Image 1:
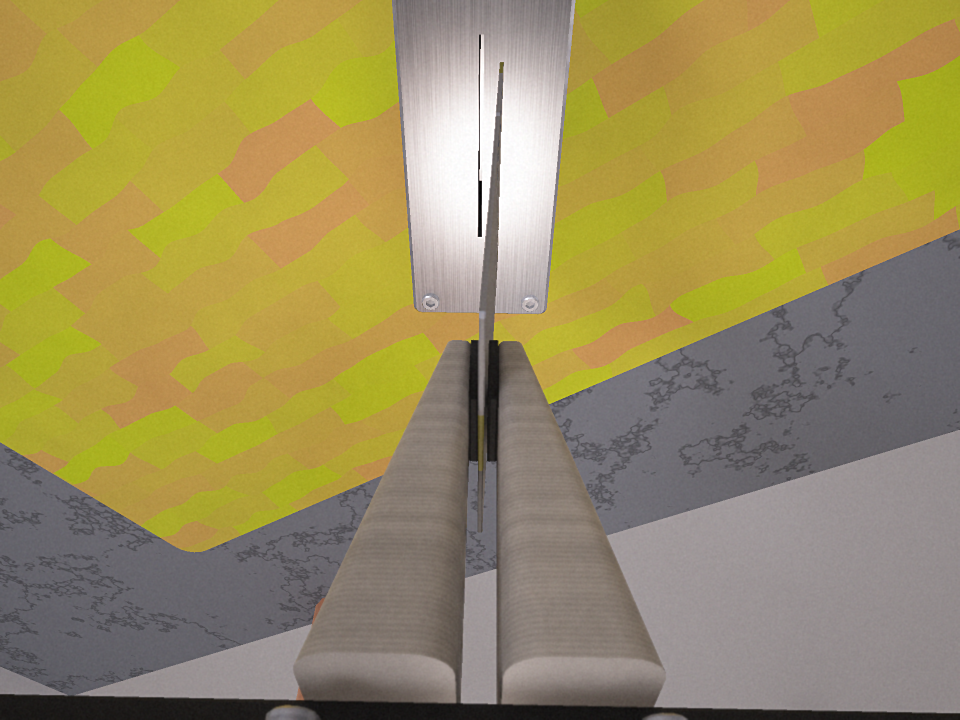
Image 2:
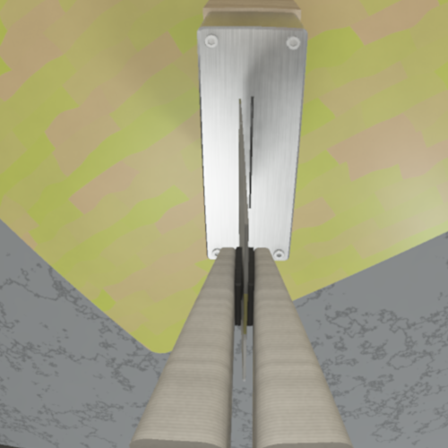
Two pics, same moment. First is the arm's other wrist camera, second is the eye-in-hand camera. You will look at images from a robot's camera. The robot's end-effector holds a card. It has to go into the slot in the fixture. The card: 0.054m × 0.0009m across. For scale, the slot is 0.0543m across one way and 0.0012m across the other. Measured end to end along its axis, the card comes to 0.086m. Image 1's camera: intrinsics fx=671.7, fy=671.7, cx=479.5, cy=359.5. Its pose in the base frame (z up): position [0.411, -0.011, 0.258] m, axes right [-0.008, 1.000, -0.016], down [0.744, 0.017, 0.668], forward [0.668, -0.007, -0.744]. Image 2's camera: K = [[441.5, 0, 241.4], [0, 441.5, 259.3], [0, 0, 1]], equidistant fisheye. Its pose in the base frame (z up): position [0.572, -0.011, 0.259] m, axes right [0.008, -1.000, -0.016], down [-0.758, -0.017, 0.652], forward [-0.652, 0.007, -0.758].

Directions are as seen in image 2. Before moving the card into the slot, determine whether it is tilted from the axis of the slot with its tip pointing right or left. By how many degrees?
Left, 2°
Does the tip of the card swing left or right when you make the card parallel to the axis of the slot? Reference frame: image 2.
Right
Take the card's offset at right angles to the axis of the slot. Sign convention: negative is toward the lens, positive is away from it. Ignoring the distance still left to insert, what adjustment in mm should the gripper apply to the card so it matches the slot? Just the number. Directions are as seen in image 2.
2.2
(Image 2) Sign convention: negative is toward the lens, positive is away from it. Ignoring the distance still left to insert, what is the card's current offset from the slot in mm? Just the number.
-2.2
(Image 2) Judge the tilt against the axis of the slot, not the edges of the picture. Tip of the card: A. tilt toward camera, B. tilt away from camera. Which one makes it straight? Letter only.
A
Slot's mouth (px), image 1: (480, 146)
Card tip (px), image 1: (498, 172)
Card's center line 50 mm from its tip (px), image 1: (490, 298)
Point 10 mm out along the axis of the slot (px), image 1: (479, 163)
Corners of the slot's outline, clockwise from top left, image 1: (478, 39), (484, 39), (481, 233), (477, 233)
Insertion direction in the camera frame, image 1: [0.02, -0.67, 0.74]
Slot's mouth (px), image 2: (251, 156)
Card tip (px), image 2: (239, 162)
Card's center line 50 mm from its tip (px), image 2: (242, 232)
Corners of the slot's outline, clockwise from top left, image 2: (250, 98), (253, 98), (251, 206), (248, 206)
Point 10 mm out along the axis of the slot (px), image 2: (251, 167)
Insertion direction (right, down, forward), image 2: [0.02, -0.65, 0.76]
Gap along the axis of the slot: 10.0 mm
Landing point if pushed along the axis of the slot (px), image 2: (239, 151)
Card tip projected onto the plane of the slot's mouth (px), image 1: (498, 154)
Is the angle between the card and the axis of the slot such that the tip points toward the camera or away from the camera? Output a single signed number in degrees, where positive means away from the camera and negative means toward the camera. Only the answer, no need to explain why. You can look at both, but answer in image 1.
-2
